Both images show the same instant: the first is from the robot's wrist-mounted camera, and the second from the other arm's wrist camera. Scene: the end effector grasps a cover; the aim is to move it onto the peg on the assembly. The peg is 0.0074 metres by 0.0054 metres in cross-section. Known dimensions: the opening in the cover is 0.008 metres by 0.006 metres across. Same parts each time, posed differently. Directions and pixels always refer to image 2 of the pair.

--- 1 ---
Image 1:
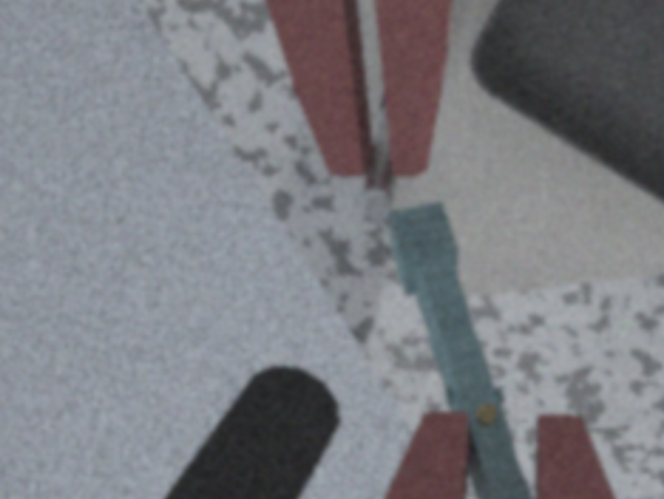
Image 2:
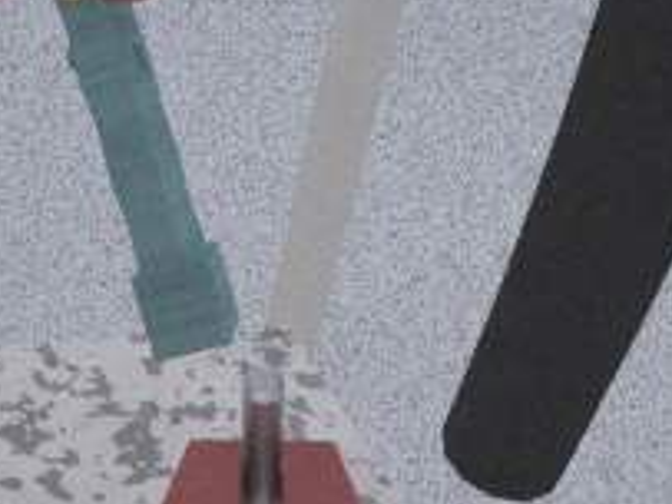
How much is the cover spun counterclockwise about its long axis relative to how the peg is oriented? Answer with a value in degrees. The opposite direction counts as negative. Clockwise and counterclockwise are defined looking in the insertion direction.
-2.0
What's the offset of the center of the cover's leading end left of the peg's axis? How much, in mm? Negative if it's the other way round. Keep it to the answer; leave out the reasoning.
8.2
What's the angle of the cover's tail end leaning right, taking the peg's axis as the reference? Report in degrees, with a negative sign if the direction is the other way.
-16.3
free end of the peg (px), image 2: (263, 379)

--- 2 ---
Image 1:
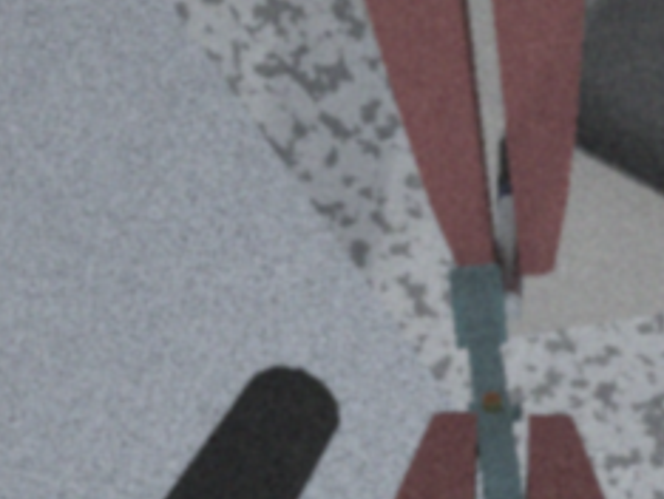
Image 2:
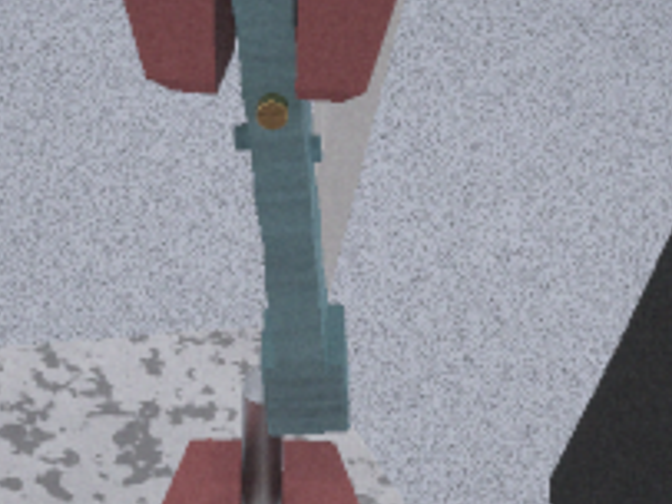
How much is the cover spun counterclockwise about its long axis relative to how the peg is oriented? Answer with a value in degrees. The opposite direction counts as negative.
-2.2
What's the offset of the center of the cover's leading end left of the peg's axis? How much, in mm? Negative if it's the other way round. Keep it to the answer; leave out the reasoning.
-6.0
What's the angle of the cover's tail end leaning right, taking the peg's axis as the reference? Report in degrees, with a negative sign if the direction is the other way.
-6.5
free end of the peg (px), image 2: (263, 379)

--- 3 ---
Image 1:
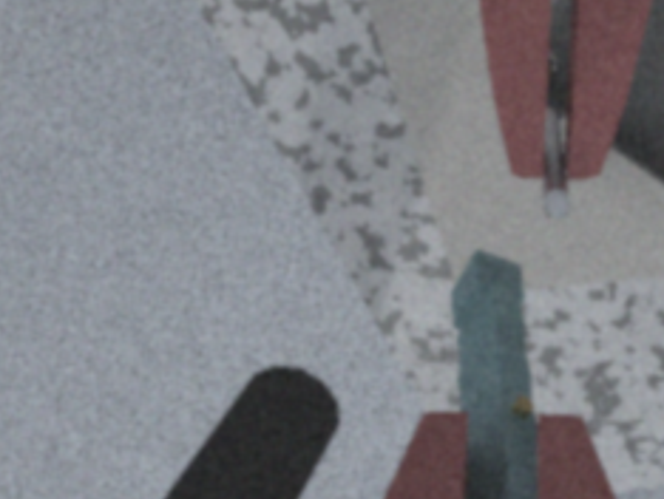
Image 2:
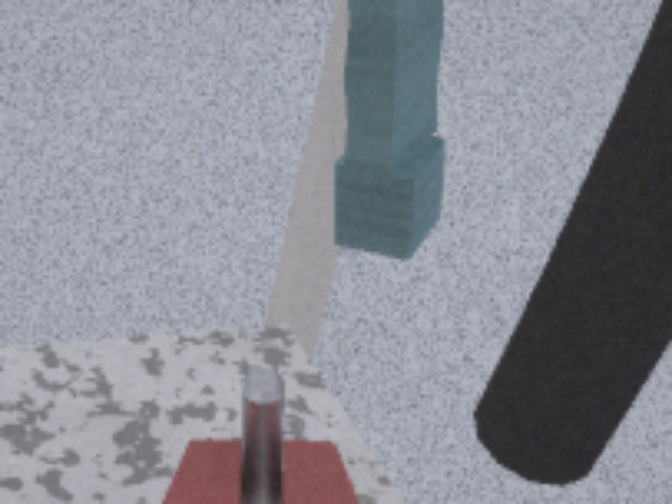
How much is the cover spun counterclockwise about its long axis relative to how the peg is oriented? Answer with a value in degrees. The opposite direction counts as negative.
-25.3
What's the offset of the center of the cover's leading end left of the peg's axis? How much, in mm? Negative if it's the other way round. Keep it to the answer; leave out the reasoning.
-14.7
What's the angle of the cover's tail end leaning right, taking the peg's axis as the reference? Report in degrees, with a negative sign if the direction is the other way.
-2.1
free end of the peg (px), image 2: (263, 379)

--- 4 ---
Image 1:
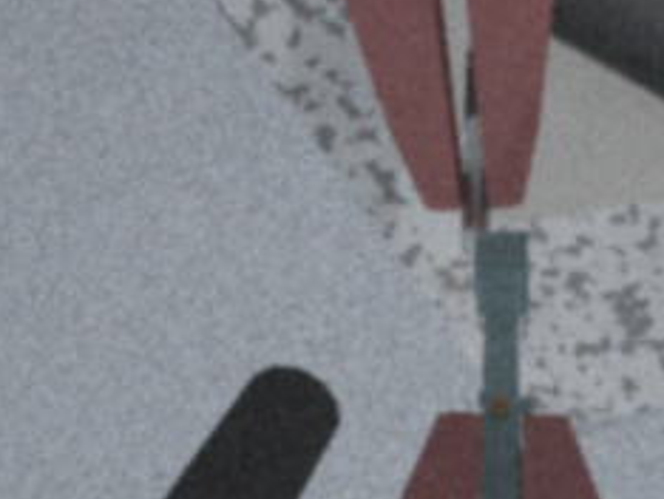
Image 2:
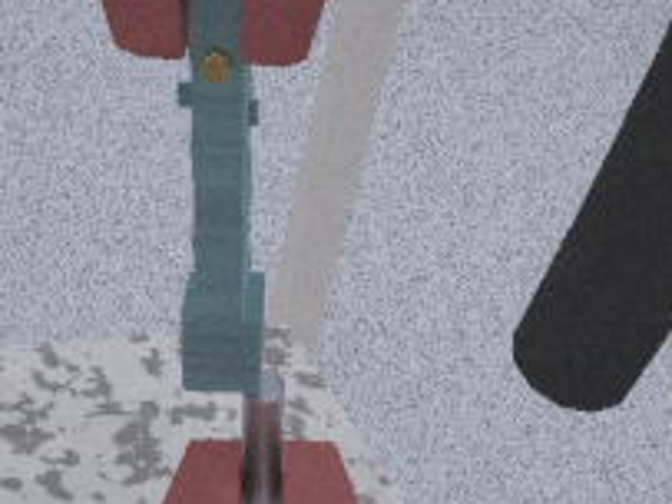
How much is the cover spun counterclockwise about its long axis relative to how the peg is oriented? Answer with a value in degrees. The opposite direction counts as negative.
-2.5
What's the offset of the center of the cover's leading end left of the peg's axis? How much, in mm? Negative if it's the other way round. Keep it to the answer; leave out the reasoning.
5.1
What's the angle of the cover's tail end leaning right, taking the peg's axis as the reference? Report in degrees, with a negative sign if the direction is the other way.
0.0
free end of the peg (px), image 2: (263, 379)

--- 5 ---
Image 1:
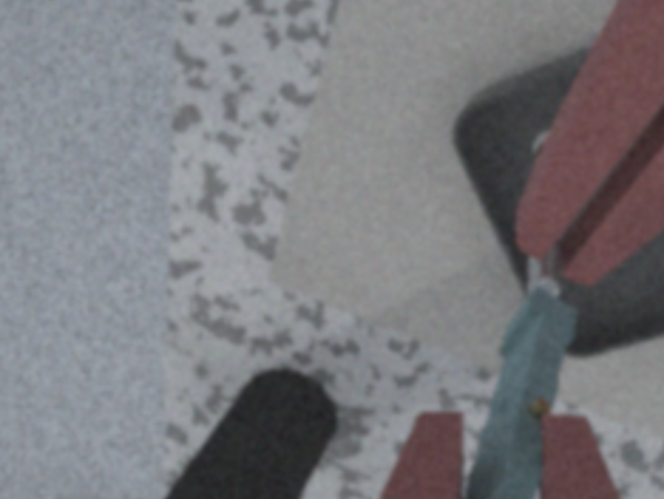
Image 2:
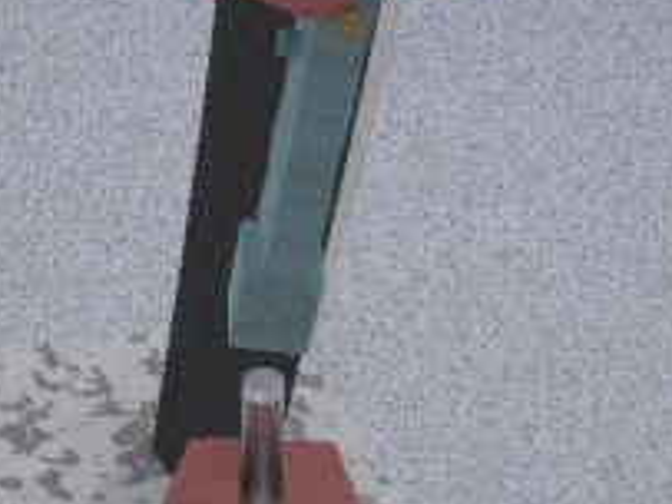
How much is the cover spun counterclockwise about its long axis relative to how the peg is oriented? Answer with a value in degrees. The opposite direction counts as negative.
2.0
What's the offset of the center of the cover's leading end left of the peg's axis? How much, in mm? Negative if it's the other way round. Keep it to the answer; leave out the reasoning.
-0.3
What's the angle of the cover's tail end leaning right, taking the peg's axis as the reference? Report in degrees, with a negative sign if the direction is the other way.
8.9
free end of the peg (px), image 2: (263, 379)

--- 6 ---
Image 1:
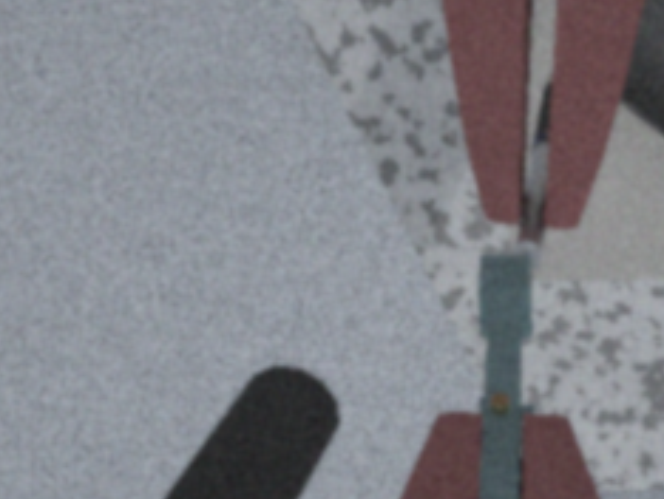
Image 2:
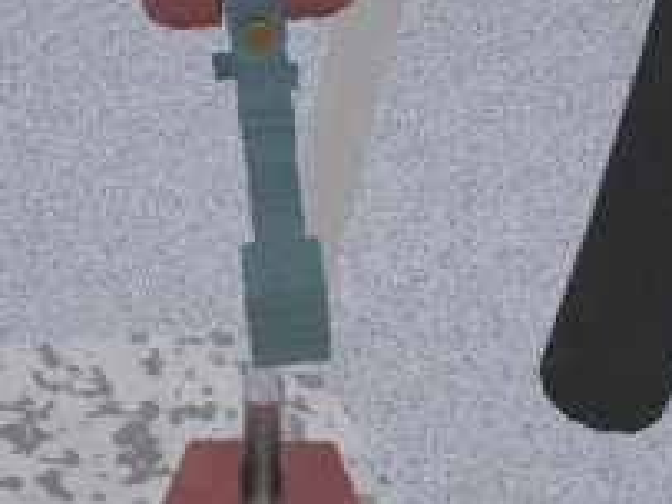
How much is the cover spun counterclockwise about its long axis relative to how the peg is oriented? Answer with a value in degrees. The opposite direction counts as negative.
3.2
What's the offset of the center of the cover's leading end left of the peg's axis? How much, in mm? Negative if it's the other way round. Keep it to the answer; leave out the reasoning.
-3.2
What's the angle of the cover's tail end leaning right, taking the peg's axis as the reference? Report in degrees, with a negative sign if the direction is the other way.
-6.3
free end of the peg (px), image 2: (263, 379)
